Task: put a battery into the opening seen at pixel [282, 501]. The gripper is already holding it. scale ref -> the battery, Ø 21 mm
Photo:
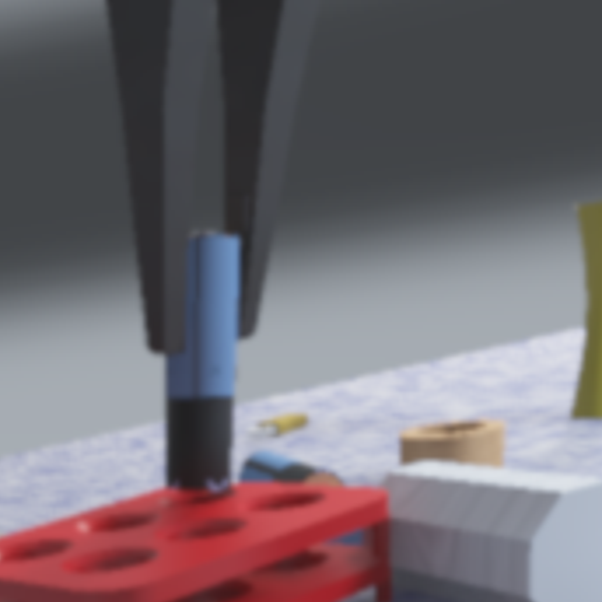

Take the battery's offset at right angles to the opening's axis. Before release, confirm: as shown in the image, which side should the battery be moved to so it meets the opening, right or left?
Right

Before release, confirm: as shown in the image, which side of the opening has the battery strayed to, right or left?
Left

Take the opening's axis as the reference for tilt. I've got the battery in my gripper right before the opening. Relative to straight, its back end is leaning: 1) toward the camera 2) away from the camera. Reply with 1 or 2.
2

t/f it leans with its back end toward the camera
false

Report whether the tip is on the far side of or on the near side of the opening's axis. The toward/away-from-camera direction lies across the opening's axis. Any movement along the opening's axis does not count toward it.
Far side

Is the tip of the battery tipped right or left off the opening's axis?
Left

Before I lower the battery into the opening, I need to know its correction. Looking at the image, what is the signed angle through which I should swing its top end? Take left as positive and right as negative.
6°

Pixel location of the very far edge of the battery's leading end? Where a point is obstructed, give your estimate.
(198, 484)

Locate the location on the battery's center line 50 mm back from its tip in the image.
(200, 313)

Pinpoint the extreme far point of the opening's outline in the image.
(280, 494)

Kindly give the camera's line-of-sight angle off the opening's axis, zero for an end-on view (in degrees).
79°

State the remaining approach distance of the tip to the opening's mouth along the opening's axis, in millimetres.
3 mm

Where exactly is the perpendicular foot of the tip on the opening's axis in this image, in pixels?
(281, 490)

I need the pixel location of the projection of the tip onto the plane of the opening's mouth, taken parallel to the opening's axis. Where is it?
(199, 498)
